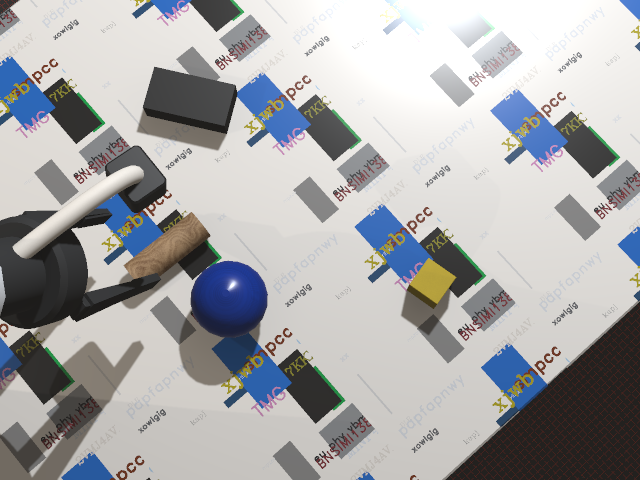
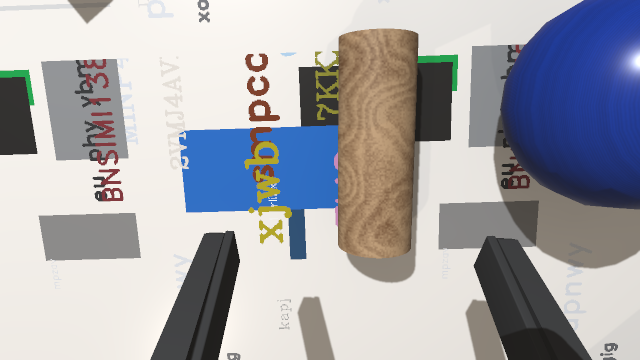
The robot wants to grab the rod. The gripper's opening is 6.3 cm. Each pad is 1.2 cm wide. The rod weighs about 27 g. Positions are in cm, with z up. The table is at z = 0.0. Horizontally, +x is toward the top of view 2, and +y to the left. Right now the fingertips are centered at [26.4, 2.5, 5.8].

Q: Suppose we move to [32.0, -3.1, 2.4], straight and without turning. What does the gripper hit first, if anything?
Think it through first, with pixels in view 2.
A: Path of the gripper's tip: [358, 248] to [524, 47]
Height above the table: 5.8 cm to 2.4 cm
After 3.1 cm, a finger hits the ball at [567, 153].
Answer: The ball
